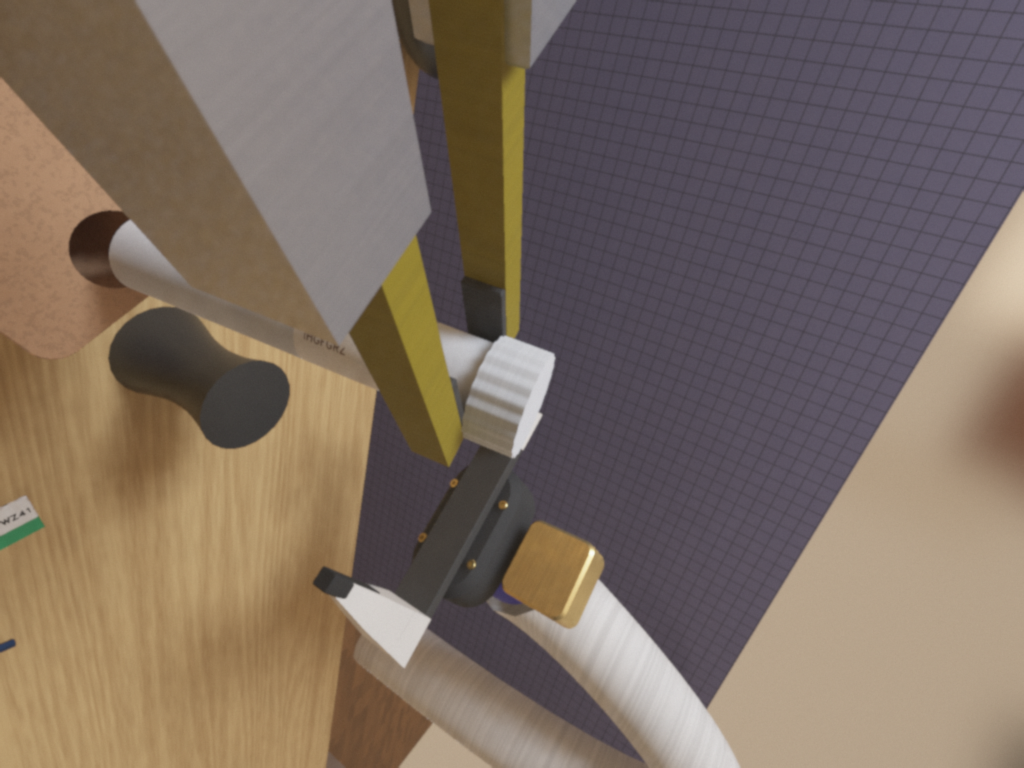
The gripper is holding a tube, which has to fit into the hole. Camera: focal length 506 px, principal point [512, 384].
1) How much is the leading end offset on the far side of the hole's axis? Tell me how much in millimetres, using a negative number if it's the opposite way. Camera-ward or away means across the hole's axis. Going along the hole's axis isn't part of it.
3.4
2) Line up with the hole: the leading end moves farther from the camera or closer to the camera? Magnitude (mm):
3.4 mm closer
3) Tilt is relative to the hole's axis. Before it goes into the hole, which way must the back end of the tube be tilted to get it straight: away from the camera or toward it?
The back end must be tilted 11° toward the camera.
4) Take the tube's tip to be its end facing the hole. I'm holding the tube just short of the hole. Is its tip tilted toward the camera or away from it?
Toward the camera.
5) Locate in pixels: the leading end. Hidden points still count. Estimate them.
[144, 252]
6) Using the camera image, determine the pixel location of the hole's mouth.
[116, 250]
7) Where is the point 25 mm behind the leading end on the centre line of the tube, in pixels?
[218, 281]
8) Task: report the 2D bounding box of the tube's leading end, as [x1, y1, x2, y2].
[110, 218, 175, 285]
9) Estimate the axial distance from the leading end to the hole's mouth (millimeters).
5.1
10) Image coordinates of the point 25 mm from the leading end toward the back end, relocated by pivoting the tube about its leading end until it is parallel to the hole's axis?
[199, 280]
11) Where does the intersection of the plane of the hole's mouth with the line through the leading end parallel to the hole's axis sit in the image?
[134, 247]
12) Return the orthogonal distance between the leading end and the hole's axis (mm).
4.5
